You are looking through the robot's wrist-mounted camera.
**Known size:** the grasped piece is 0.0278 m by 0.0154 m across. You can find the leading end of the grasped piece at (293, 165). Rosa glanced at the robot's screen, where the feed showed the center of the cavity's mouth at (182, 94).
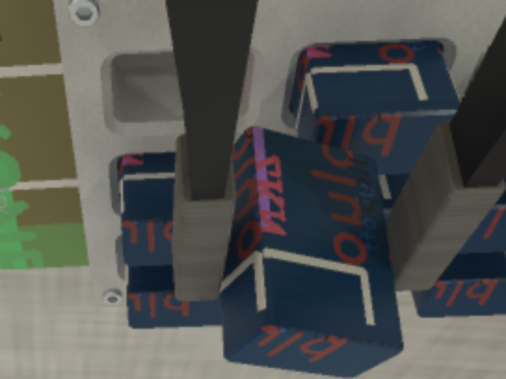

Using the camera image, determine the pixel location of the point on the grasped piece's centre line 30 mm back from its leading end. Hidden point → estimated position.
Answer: (308, 309)

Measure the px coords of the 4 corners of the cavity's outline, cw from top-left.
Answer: (109, 61), (257, 54), (248, 124), (114, 129)

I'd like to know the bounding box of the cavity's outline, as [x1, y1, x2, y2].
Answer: [109, 54, 257, 129]

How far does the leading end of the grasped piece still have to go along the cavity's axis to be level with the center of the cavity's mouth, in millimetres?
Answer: 23 mm

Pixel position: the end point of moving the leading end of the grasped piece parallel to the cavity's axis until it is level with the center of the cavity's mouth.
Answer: (278, 84)

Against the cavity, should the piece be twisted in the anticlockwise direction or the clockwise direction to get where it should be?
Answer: anticlockwise

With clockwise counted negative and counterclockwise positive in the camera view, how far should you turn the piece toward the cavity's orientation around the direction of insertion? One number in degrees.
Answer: +23°

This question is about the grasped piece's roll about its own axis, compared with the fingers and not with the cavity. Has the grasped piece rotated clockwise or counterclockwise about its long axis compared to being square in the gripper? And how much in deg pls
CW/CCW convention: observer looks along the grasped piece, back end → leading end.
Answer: Clockwise, 23°

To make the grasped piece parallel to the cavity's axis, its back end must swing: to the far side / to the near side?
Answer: Near side

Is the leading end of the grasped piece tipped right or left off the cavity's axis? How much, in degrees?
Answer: Right, 3°

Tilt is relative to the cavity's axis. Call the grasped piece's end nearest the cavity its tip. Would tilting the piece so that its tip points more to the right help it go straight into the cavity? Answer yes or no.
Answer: no
